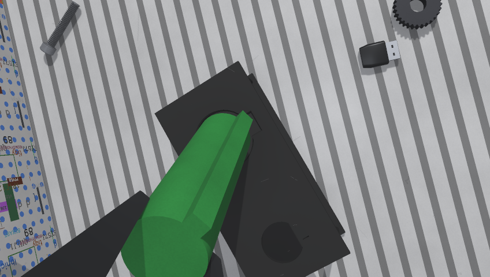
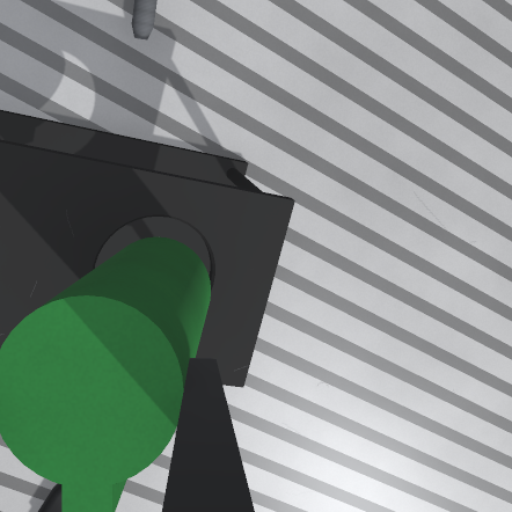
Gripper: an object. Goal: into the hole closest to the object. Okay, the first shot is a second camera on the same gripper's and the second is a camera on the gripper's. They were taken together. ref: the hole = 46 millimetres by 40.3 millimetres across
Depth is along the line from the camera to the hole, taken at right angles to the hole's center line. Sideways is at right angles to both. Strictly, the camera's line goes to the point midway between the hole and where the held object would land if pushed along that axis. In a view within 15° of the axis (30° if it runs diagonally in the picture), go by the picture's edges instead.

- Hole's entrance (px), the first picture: [223, 140]
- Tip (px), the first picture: [224, 138]
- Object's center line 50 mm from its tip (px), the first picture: [207, 170]
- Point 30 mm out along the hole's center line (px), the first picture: [212, 140]
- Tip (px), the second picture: [157, 290]
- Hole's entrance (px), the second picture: [154, 274]
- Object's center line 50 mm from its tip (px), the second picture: [138, 317]
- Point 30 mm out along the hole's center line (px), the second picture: [172, 308]
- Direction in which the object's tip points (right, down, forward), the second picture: [0.00, -0.02, 1.00]
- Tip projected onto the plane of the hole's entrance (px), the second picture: [152, 282]
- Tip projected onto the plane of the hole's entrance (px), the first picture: [226, 138]

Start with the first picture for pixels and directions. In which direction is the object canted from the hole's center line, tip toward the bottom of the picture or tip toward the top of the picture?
Up

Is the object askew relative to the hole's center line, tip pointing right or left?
Left

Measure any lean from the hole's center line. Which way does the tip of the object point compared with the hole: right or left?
Left

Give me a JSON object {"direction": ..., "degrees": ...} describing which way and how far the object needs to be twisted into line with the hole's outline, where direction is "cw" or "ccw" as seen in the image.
{"direction": "cw", "degrees": 13}

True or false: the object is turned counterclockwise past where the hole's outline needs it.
True
